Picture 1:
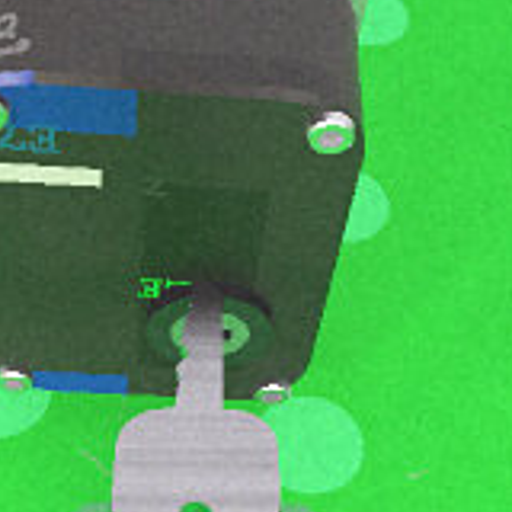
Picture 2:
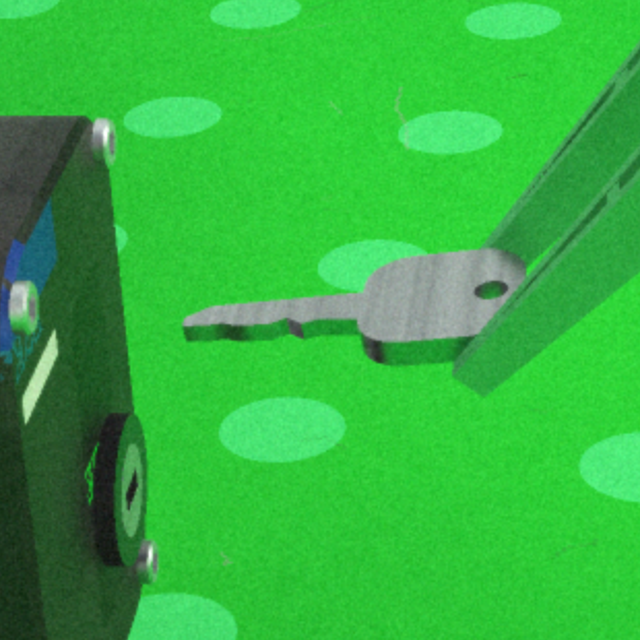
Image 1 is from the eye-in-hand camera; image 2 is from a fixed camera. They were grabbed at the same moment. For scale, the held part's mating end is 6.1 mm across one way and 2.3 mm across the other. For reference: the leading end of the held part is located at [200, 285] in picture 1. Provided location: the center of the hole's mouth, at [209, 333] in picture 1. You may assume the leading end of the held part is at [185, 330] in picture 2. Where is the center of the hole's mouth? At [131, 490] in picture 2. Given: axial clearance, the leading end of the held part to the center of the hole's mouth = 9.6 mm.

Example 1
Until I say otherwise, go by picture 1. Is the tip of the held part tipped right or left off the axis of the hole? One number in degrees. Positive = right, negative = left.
0
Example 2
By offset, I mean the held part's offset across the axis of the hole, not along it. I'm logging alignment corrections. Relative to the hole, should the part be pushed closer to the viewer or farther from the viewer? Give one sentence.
It should be pushed farther from the viewer.
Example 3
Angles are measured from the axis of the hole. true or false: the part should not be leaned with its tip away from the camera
true
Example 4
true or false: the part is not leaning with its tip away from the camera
false
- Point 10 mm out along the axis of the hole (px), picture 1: [208, 389]
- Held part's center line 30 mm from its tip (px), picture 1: [196, 472]
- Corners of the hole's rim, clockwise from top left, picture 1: [188, 327], [232, 329], [230, 340], [187, 338]
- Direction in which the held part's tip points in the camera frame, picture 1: [0.00, -0.78, 0.63]
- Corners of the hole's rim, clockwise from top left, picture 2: [135, 466], [137, 486], [127, 514], [125, 494]
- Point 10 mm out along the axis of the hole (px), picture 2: [208, 492]
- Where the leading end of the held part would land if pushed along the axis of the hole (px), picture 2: [108, 328]
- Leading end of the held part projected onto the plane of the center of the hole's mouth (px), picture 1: [201, 228]
